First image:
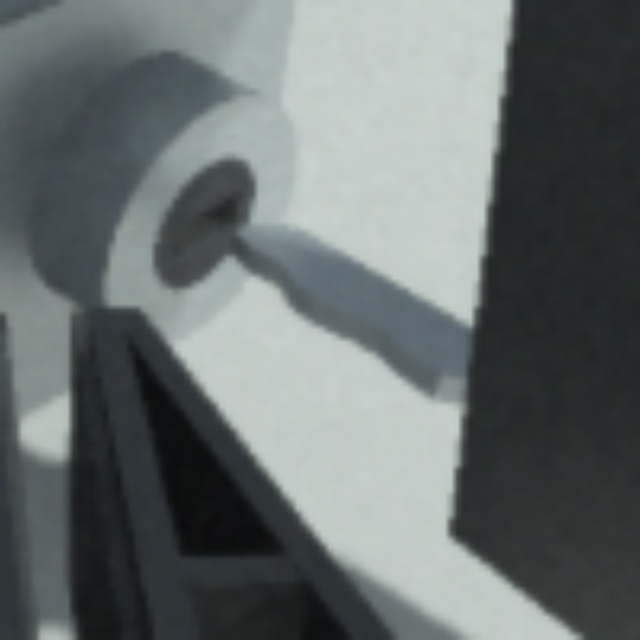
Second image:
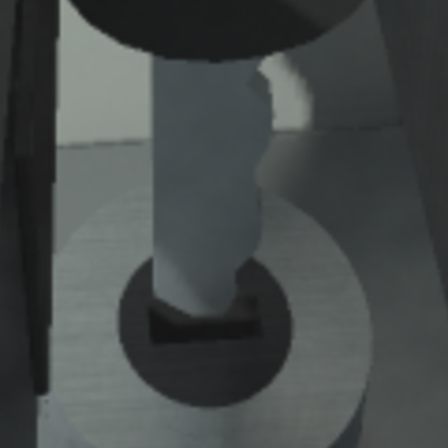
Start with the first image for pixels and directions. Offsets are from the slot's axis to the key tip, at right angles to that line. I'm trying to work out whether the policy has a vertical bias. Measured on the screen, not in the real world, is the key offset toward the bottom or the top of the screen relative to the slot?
Top
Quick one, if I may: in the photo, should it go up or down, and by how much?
Down, 0.6 mm
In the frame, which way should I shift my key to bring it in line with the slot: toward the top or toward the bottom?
bottom
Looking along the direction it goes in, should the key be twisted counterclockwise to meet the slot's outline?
Yes.
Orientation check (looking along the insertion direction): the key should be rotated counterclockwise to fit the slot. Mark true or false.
True
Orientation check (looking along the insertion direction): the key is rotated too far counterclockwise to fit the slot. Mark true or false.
False
